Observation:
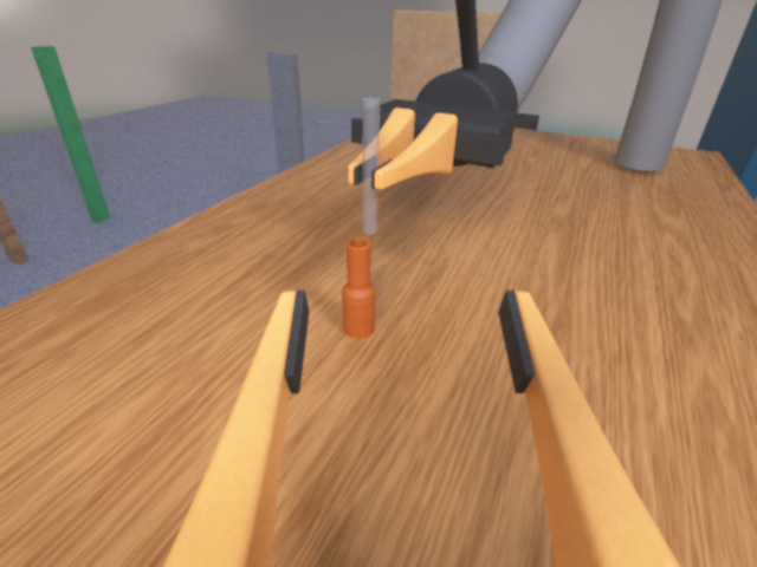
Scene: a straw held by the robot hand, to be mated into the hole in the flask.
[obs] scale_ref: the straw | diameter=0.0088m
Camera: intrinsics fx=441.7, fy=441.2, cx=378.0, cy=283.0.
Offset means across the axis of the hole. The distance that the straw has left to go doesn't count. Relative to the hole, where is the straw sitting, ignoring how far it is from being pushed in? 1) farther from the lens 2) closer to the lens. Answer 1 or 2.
2
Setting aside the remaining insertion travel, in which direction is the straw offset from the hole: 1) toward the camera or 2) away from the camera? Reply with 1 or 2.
1
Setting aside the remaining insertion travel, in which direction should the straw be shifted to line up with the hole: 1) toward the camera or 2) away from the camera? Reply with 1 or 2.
2
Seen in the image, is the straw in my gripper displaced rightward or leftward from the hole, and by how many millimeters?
Rightward, 6.9 mm
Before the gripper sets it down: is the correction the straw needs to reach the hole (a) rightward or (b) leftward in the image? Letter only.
b
